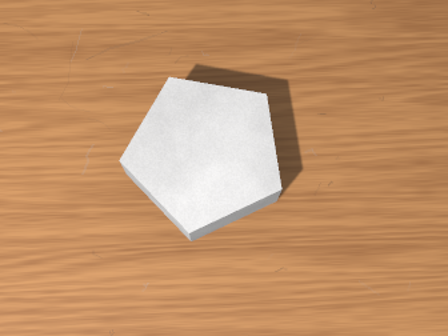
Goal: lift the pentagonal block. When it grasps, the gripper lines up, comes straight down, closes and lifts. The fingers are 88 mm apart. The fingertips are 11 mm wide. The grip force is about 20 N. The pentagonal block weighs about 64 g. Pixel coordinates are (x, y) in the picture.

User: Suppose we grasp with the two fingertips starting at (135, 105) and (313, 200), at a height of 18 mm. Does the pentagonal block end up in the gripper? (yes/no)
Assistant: yes
